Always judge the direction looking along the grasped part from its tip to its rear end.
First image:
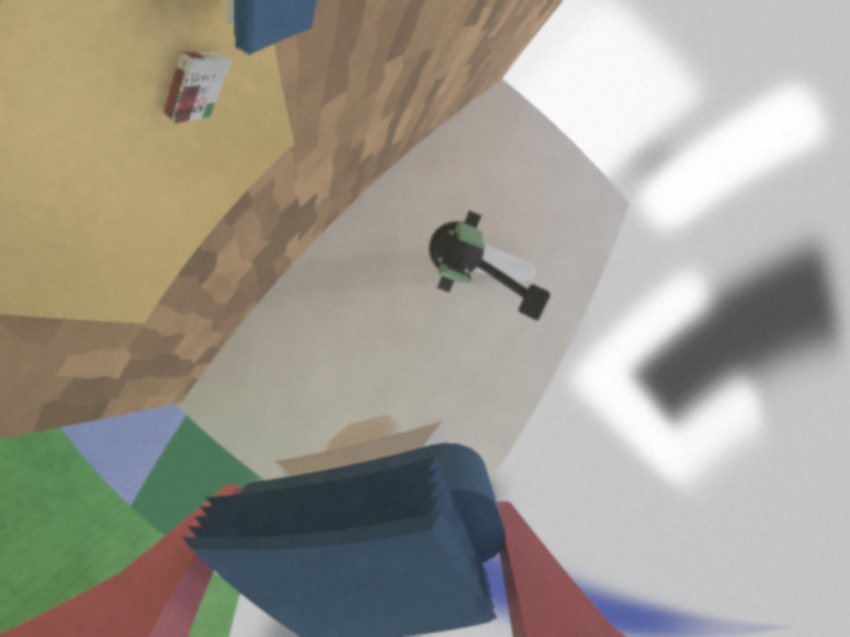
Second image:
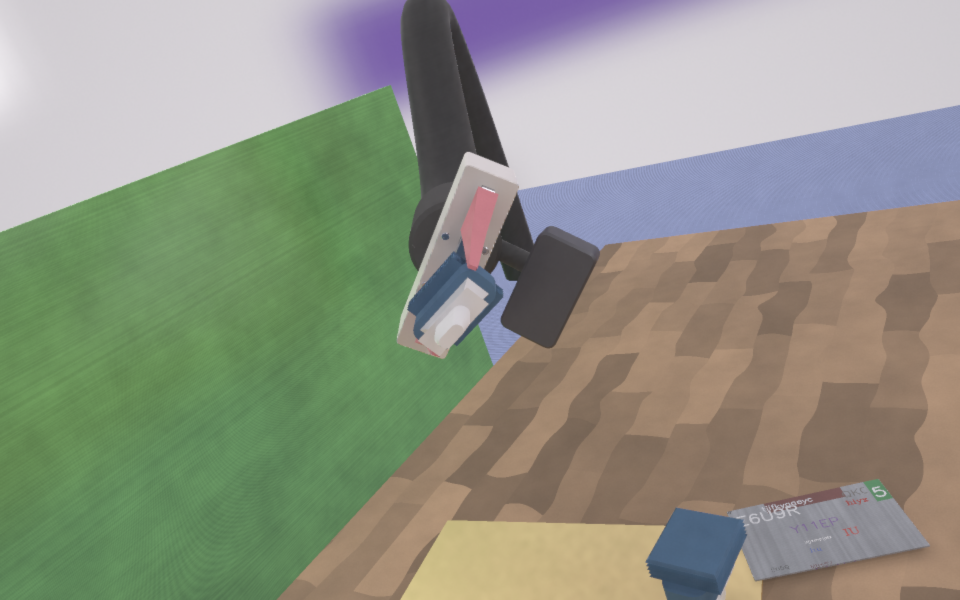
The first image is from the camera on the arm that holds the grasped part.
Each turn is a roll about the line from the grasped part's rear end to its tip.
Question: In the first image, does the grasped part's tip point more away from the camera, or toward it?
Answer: Away
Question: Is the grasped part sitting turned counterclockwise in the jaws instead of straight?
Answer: No
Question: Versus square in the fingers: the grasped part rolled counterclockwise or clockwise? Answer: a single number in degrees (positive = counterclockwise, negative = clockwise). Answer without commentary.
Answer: -18
